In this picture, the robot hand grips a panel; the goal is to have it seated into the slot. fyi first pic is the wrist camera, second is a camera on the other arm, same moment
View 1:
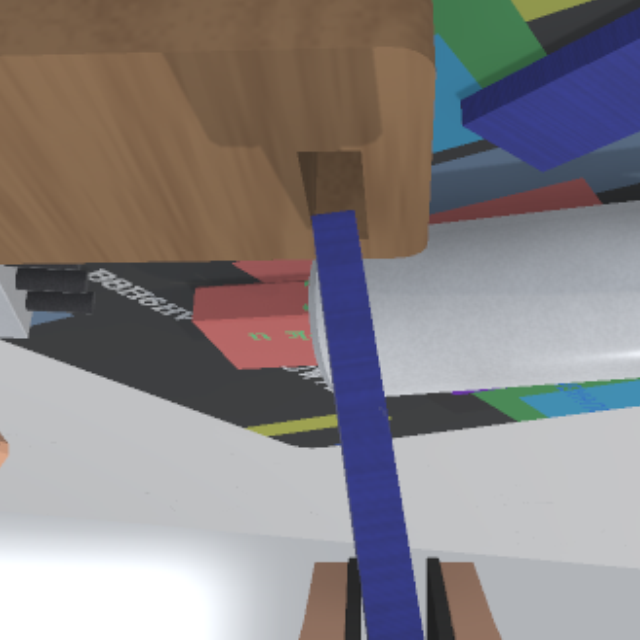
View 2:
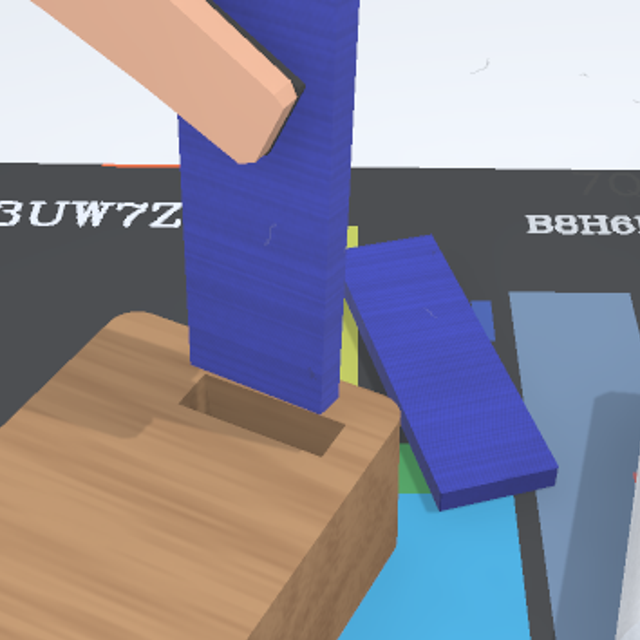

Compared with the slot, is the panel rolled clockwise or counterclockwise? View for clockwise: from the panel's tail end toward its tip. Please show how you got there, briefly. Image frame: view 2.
Across its tip, its midline runs from (200, 357) to (329, 407)
Matched to the slot, that would run from (198, 359) to (331, 406)
So it's rolled about 2° clockwise
So: clockwise
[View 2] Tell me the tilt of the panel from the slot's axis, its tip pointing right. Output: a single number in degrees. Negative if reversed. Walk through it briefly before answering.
Tip at (264, 382)
30 mm back along its center line: (263, 171)
If it were straight, that would be at (244, 187)
The difference has a component of 21.1 px right
At about 8.64 px/mm, that's 21.1 / 8.64 = 2.4 mm
Its tail end leans asin(2.4 / 30) = 5° that way, so its tip points left
So: -5
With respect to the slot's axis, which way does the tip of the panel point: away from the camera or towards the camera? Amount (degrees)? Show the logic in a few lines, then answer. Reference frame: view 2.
If it were straight, the panel would be seen about 48° from end-on
It's seen about 55° from end-on
Its tail end leans 55 - 48 = 7° away from the camera, so its tip points towards the camera
So: towards, 7 degrees
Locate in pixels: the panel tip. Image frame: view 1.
(335, 251)
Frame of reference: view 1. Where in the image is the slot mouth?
(335, 199)
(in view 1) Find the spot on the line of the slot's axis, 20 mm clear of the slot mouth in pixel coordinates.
(333, 359)
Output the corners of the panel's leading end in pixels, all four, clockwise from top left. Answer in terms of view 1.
(311, 214), (354, 208), (355, 282), (319, 287)
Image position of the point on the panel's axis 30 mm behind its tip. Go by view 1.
(374, 513)
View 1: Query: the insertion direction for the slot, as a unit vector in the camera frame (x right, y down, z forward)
[0.00, -0.87, 0.49]
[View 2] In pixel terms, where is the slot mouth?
(261, 414)
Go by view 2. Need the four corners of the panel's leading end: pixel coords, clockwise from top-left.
(190, 365), (210, 350), (338, 398), (320, 416)
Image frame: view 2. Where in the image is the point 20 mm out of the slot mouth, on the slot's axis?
(249, 299)
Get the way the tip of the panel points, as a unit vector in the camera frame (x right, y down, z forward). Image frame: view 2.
[-0.10, 0.74, 0.67]
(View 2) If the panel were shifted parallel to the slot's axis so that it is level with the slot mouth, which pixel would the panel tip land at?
(267, 416)
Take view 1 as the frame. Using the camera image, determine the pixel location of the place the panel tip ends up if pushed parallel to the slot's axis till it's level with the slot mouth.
(336, 203)
